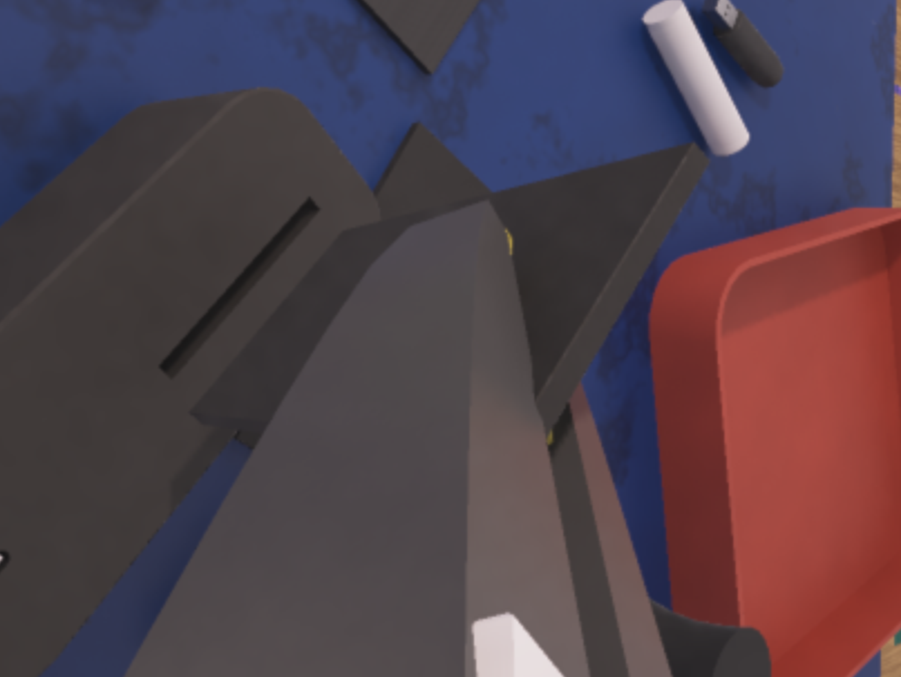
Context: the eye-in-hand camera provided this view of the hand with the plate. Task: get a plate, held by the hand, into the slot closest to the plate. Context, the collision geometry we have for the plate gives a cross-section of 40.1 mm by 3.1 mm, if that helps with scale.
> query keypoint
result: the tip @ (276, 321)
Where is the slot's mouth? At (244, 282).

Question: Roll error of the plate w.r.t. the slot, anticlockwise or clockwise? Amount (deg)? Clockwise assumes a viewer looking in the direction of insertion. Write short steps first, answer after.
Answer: Across its tip, its midline runs from (270, 315) to (283, 327)
Matched to the slot, that would run from (270, 315) to (283, 327)
So it's rolled about 0°
Final answer: 0°
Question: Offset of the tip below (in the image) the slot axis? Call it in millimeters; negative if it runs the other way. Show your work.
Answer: Tip at (276, 321), slot at (244, 282)
Gap along the axis ≈ 11.6 mm
Pushed straight in, it lands at (242, 315)
Its miss has a component of 32.7 px toward the bottom of the picture
Scale that way ≈ 5.7 px/mm
Offset = 32.7 / 5.7 = 5.7 mm
Final answer: +5.7
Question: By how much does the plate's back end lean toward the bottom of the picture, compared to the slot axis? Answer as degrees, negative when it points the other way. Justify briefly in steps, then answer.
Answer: Tip at (276, 321)
50 mm back along its center line: (421, 307)
If it were straight, that would be at (470, 356)
The difference has a component of 41.1 px toward the top of the picture
At about 7.67 px/mm, that's 41.1 / 7.67 = 5.4 mm
Its back end leans asin(5.4 / 50) = 6° that way, so its tip points toward the bottom of the picture
Final answer: -6
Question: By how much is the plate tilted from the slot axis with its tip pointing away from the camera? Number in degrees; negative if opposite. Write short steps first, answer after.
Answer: Tip at (276, 321)
50 mm back along its center line: (421, 307)
If it were straight, that would be at (470, 356)
The difference has a component of 51.5 px nearer to the camera
At about 5.59 px/mm, that's 51.5 / 5.59 = 9.2 mm
Its back end leans asin(9.2 / 50) = 11° that way, so its tip points further from the camera
Final answer: +11
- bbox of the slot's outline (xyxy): [158, 196, 320, 380]
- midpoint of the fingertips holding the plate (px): (489, 273)
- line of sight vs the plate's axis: 22°
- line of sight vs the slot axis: 30°
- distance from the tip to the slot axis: 5.8 mm
